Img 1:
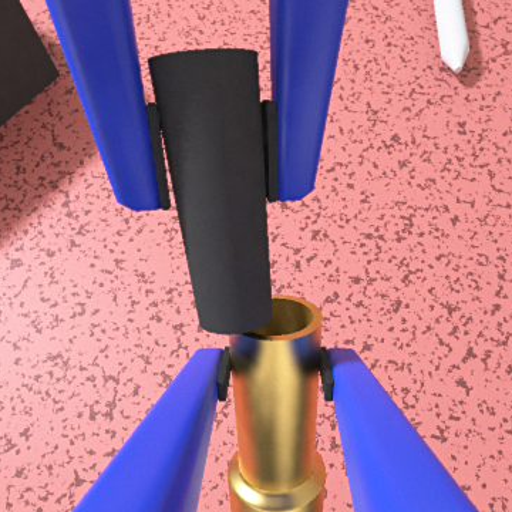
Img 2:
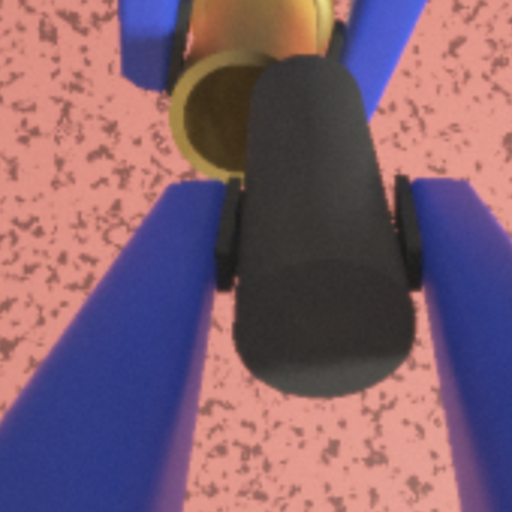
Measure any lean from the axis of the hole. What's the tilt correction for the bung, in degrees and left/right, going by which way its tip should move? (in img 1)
3° left
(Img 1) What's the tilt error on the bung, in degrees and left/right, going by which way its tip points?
3° right
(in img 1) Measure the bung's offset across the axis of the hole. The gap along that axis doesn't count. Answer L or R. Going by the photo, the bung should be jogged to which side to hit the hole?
R
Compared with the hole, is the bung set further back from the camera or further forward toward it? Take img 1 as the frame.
Further forward
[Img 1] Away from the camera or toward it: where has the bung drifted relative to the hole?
Toward it
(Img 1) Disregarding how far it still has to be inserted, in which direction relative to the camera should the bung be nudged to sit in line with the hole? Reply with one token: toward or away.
away
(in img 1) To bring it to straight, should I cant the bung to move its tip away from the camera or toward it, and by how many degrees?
Tip away from the camera, 5°
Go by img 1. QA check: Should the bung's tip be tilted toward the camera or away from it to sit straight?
The tip should be tilted 5° away from the camera.
